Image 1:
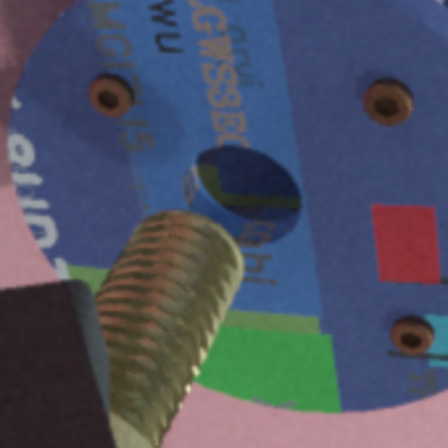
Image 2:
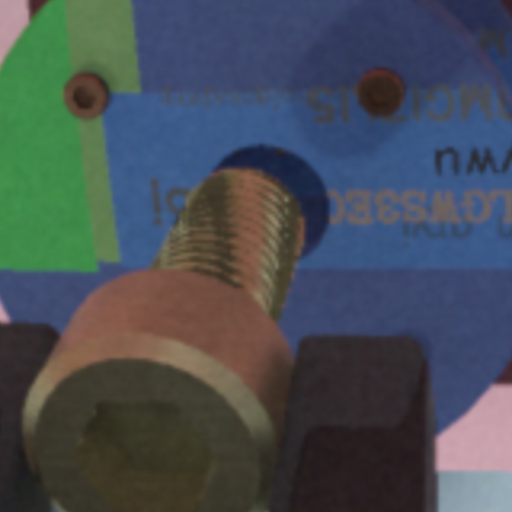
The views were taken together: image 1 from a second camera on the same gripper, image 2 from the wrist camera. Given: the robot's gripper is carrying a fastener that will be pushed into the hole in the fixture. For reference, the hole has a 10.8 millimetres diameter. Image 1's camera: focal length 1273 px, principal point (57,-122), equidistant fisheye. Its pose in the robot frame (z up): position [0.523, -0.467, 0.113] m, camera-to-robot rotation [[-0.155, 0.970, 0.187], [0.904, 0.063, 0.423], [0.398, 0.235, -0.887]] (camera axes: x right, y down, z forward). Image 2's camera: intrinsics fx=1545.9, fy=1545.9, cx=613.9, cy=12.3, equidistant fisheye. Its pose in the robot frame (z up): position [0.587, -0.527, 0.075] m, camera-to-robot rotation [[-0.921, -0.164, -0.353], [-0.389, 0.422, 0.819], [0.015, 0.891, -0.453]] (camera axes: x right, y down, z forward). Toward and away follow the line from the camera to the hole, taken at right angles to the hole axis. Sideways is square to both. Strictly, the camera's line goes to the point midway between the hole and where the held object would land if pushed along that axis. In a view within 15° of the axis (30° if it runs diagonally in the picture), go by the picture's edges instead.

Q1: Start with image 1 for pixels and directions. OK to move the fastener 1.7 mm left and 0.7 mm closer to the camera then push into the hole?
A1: No. That move goes the wrong way. Swing the fastener's back end 3.2° farther from the camera, pivoting on its leading end. Move the fastener 1.7 mm right and 0.7 mm closer to the camera. Then push it straight in.
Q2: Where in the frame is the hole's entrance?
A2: (241,196)
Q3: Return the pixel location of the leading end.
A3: (188,255)
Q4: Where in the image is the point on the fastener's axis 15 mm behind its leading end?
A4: (121,374)
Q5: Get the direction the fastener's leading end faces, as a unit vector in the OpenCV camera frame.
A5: [0.40, -0.35, 0.84]
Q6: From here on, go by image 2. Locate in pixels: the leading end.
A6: (244,224)
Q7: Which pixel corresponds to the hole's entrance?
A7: (266,206)
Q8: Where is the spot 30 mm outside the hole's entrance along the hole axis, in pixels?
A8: (172,370)
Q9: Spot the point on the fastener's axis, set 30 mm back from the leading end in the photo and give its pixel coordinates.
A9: (162,417)
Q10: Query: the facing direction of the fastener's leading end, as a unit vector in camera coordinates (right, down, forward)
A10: [-0.05, -0.26, 0.96]
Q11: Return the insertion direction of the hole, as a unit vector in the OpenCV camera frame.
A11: [0.00, -0.25, 0.97]
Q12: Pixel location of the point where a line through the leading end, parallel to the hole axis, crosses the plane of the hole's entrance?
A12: (267,185)
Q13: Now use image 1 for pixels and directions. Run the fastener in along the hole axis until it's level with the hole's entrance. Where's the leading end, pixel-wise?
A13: (221,193)
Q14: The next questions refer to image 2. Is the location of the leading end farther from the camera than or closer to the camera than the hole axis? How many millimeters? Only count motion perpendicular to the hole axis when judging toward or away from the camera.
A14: Closer, 1.7 mm
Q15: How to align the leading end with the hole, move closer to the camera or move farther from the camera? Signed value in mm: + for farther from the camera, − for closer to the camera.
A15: 1.7
